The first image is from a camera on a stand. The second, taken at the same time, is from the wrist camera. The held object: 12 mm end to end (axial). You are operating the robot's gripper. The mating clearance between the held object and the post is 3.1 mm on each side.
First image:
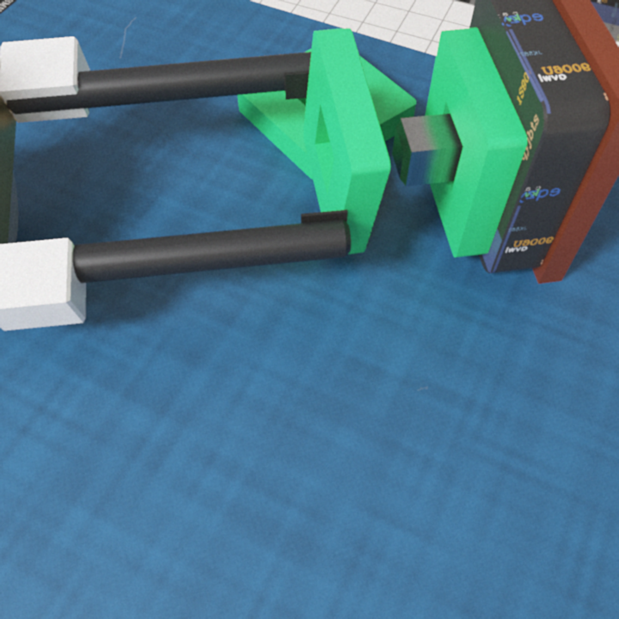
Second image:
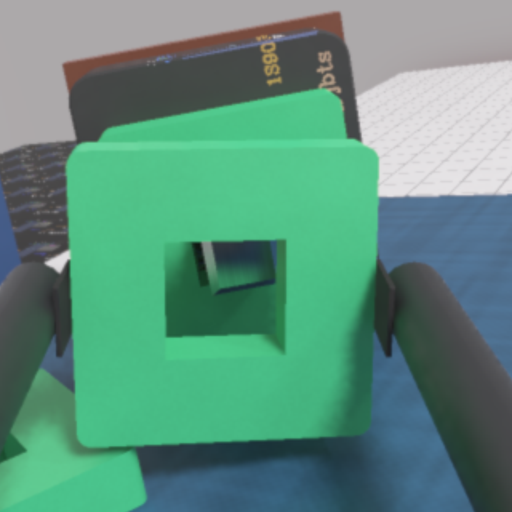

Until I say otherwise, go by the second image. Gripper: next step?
Swing the held object's back end 3° to the left and 2° further from the camera, pivoting on its leading end. Turn it 10° anticlockwise, as seen from its back end. Move the held object 5.5 mm to the right. Then slide it straight on.

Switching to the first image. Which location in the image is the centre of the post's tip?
(397, 153)

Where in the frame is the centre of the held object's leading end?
(357, 146)

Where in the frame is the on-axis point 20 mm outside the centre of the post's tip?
(340, 159)

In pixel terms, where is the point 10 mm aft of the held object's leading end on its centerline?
(329, 150)

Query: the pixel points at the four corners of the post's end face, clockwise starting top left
(395, 127), (403, 152), (399, 178), (392, 153)

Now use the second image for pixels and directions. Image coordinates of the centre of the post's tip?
(243, 256)

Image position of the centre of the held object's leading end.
(220, 281)

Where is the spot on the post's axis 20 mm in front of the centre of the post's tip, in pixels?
(249, 287)

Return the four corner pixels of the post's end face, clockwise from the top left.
(209, 234), (266, 223), (276, 278), (219, 288)

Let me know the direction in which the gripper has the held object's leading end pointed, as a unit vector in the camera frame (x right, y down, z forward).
[-0.09, -0.19, 0.98]

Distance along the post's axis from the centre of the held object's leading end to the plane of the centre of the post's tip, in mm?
13.1 mm

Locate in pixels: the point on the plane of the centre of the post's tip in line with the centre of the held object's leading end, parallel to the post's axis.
(218, 262)

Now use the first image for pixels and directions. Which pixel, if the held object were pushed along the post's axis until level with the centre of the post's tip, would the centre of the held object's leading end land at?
(394, 142)

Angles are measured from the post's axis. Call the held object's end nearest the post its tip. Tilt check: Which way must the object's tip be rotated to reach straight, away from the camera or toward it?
The tip must be rotated 4° toward the camera.

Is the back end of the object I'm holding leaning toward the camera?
Yes.
